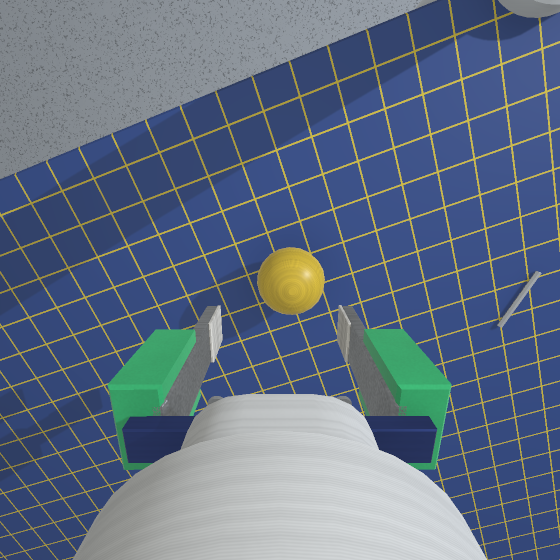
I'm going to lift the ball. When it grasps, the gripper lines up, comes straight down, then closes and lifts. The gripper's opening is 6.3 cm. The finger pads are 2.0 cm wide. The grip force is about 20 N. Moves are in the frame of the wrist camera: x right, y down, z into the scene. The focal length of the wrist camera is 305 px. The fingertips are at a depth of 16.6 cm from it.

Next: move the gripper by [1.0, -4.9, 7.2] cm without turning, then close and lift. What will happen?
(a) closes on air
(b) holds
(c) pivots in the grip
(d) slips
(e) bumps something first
d

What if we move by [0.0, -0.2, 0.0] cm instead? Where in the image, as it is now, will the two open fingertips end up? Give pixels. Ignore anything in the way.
[221, 319] and [337, 318]

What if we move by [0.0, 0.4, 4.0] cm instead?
[232, 321] and [326, 321]

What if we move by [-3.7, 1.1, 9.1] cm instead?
[197, 320] and [272, 320]

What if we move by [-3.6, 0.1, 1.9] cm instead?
[168, 320] and [272, 320]
